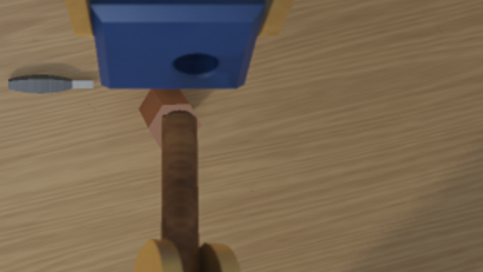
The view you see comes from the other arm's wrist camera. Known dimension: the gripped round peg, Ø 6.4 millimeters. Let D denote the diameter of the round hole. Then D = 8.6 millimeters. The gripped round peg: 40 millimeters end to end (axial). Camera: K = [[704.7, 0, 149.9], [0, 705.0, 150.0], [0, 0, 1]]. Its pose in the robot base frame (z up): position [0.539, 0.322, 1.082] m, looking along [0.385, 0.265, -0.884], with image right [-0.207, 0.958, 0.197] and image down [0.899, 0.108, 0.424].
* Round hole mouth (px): x=196, y=66
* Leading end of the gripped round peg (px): x=179, y=115
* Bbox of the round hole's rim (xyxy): [173, 55, 219, 77]
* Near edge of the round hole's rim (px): x=196, y=54
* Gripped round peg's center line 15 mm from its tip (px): x=179, y=194
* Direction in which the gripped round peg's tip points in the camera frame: [0.01, -0.93, 0.36]
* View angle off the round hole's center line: 61°
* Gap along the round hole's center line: 10.6 mm
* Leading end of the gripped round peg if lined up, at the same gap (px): x=197, y=117
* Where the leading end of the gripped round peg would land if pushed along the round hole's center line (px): x=178, y=63
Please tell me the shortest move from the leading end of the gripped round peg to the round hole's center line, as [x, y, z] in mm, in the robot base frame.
[0.2, 3.5, -0.1]
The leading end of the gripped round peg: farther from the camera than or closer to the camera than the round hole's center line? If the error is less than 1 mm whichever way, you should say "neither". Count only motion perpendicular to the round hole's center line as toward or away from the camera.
Closer
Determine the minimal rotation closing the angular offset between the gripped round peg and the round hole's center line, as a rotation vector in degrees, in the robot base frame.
[0, -1, 0]
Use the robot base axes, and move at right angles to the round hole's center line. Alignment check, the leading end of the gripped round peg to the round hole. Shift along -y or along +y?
+y
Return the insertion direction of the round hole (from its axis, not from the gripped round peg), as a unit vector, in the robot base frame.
[-0.69, 0.00, -0.73]
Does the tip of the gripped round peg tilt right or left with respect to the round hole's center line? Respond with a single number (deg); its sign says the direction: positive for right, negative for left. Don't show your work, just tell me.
1
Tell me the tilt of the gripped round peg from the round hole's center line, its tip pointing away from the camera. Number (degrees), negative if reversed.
-1
